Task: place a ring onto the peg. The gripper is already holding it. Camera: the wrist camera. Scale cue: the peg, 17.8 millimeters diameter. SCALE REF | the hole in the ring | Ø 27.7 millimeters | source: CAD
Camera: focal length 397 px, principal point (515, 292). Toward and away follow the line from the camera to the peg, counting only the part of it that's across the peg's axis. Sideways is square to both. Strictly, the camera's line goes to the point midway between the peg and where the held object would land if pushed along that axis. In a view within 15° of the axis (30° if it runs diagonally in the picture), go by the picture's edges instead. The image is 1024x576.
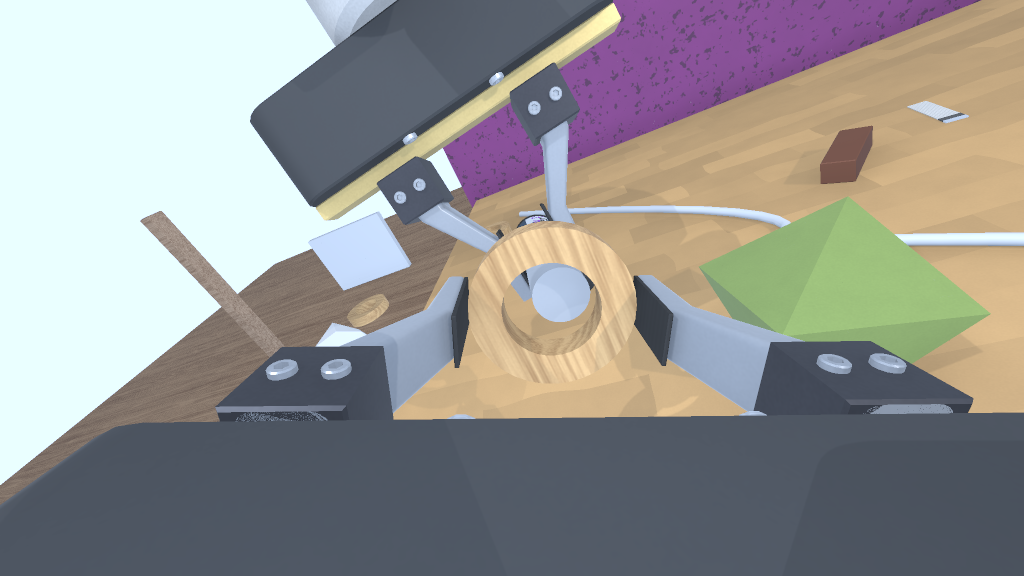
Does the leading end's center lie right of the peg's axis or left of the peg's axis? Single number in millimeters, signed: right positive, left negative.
-3.6

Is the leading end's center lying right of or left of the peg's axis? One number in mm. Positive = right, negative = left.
-3.6

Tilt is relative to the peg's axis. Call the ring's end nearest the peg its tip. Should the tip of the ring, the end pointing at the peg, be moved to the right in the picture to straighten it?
No

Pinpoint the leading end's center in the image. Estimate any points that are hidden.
(549, 297)

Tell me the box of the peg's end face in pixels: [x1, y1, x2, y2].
[532, 267, 590, 321]

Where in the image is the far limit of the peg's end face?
(570, 320)

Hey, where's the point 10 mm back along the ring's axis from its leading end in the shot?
(551, 310)

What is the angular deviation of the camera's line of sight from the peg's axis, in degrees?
22°

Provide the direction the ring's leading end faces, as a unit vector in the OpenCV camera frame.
[0.03, -0.34, 0.94]

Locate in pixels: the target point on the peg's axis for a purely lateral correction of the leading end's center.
(562, 297)

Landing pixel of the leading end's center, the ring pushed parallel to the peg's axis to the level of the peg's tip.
(548, 296)
